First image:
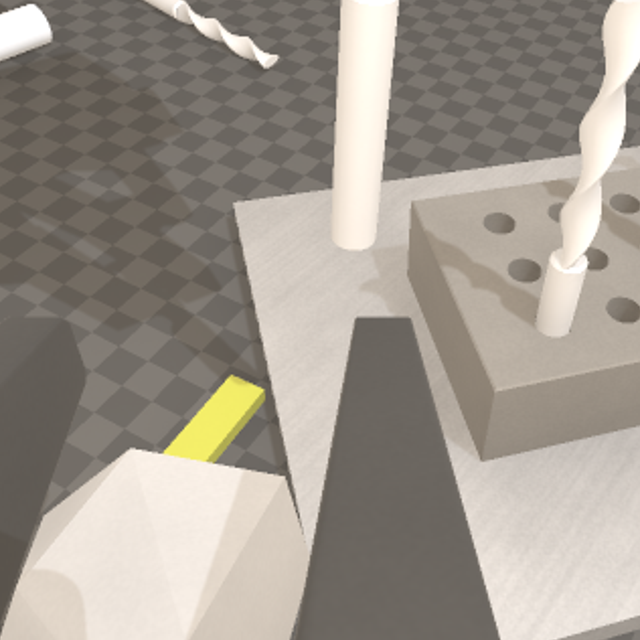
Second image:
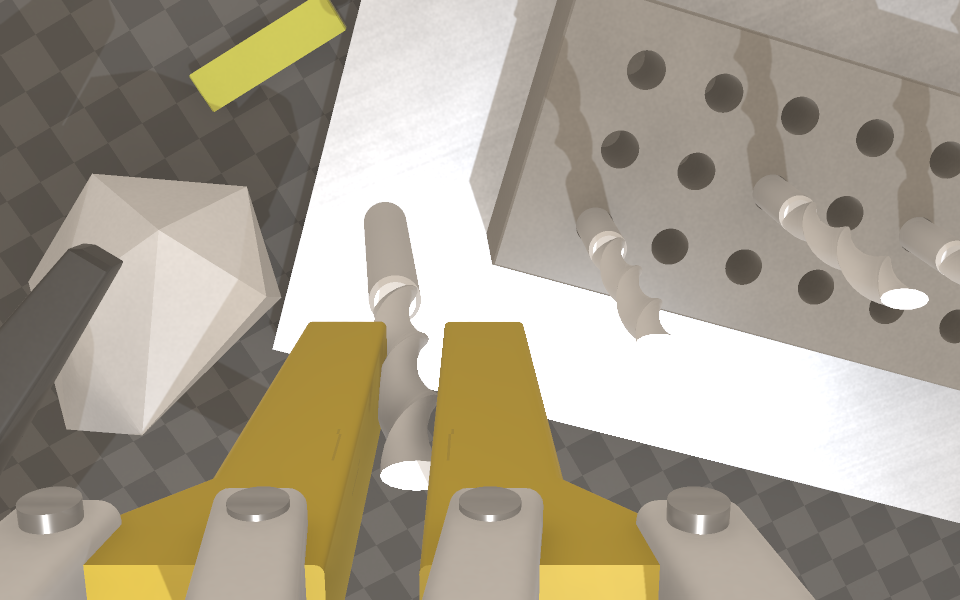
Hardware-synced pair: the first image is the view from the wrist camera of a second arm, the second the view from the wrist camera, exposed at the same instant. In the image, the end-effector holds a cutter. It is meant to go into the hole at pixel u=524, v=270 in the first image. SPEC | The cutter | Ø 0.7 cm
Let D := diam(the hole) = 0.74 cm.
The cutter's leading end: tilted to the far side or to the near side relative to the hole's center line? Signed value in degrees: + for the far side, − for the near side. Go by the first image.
-1
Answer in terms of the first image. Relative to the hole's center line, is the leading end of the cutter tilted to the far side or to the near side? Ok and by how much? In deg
Near side, 1 deg
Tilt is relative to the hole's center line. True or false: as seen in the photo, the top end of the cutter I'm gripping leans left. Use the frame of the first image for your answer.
False
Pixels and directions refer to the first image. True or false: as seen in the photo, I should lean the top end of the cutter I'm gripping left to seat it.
True
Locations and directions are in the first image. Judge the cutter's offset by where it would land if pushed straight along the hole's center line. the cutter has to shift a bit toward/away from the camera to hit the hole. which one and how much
away, 31.5 mm
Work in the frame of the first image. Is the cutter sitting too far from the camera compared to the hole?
No
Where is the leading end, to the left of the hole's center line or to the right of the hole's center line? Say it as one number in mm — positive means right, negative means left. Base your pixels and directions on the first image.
-31.3
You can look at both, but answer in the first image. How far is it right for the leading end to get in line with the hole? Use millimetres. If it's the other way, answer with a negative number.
31.3
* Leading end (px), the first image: [353, 238]
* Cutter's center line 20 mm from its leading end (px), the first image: [360, 128]
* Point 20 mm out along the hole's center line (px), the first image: [539, 195]
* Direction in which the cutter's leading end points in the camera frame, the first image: [-0.12, 0.68, 0.73]
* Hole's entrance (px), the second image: [620, 149]
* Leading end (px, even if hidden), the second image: [385, 221]
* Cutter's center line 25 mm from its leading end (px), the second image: [390, 267]
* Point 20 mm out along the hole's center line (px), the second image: [638, 171]
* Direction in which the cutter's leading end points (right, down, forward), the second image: [-0.11, -0.33, 0.94]
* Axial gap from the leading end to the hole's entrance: 32.2 mm
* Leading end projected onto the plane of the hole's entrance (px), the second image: [390, 179]
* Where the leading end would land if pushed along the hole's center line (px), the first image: [355, 369]
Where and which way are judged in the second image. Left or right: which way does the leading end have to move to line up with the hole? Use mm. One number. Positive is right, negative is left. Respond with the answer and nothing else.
44.1
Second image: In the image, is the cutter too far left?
Yes
